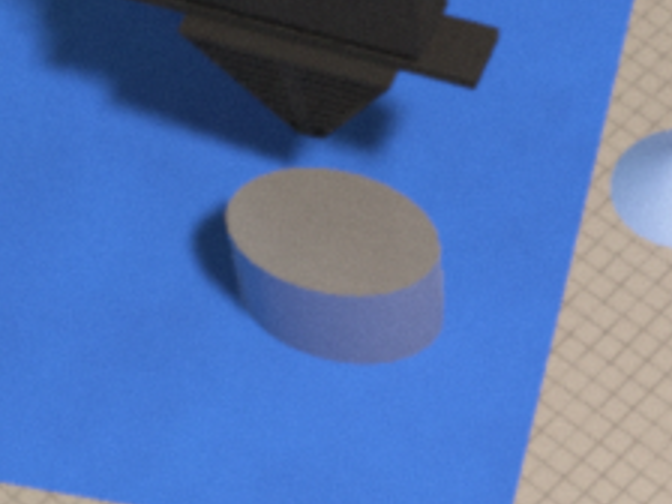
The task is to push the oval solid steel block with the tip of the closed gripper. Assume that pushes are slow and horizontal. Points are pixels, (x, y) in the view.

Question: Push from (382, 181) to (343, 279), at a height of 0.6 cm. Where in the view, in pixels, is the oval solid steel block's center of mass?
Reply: (336, 266)

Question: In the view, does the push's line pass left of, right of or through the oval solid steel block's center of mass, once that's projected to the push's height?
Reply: Through it

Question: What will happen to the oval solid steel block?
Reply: It slides along with almost no turn.
